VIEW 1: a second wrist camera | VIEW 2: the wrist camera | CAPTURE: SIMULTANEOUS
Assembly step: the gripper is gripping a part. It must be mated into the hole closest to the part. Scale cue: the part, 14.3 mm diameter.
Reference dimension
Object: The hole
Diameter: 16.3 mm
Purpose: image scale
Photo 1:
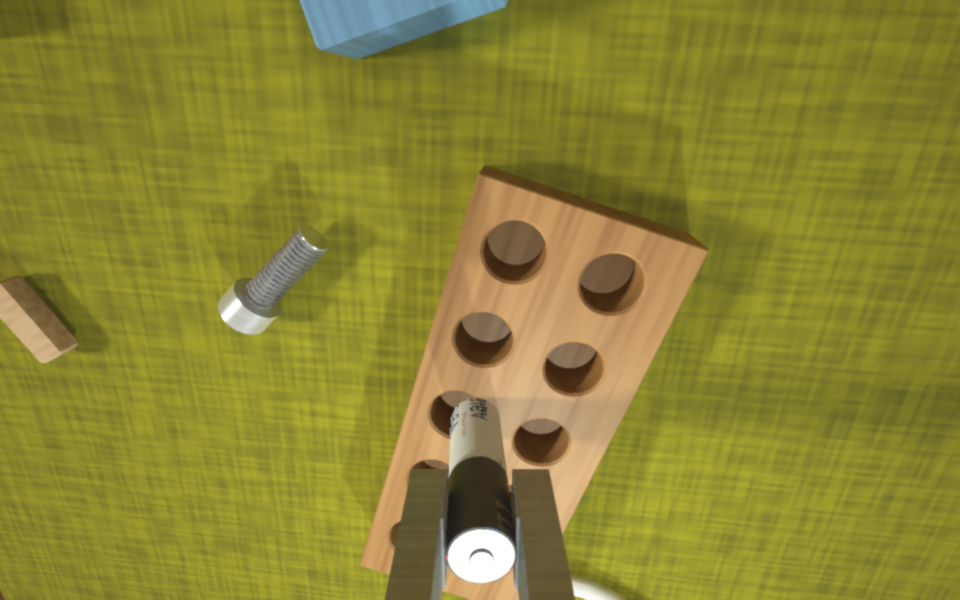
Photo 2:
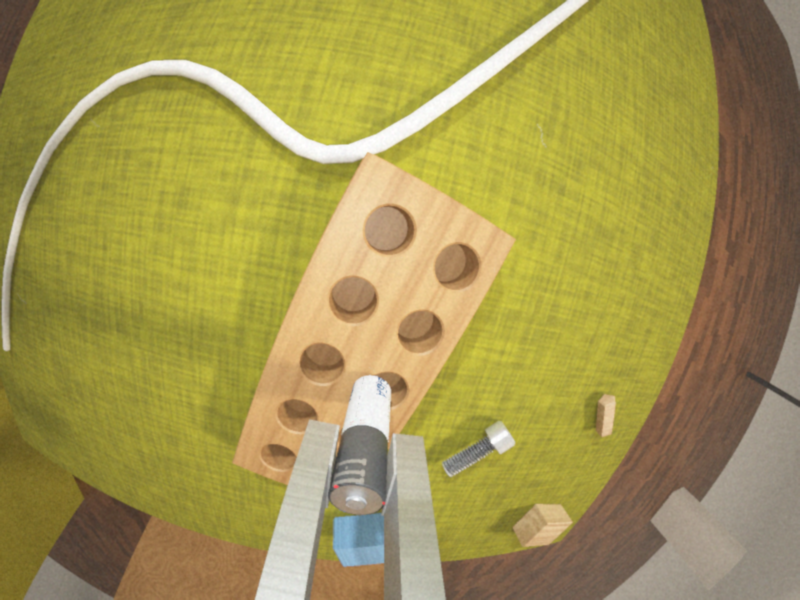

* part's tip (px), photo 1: (475, 419)
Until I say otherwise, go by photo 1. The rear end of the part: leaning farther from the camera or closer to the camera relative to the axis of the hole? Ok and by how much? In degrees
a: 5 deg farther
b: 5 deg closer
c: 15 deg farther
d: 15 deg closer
b
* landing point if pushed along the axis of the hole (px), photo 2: (371, 389)
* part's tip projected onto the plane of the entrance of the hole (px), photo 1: (475, 417)
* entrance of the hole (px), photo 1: (456, 415)
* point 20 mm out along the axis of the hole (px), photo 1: (445, 460)
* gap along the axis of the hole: 1 mm
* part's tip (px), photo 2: (371, 391)
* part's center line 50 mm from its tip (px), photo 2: (356, 500)
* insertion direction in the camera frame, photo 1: [0.09, -0.37, 0.93]
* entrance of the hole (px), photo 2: (386, 391)
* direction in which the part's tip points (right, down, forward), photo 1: [-0.03, -0.31, 0.95]
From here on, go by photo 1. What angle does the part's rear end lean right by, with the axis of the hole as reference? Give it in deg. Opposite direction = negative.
+6
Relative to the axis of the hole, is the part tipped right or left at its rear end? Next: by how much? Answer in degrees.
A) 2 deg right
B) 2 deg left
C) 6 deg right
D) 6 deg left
C
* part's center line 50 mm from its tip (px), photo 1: (481, 556)
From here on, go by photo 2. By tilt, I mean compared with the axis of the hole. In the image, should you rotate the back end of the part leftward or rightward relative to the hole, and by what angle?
Rightward, 8°
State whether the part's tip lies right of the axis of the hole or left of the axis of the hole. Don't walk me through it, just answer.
left
